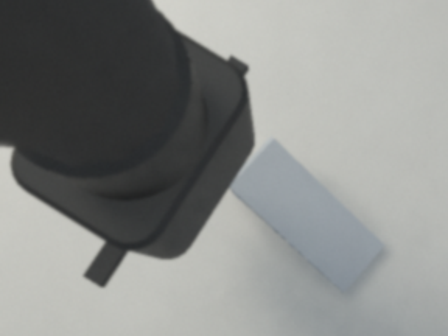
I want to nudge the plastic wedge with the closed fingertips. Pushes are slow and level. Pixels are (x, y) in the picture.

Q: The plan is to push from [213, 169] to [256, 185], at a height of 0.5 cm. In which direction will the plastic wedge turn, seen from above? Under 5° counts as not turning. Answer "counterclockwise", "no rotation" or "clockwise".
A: no rotation
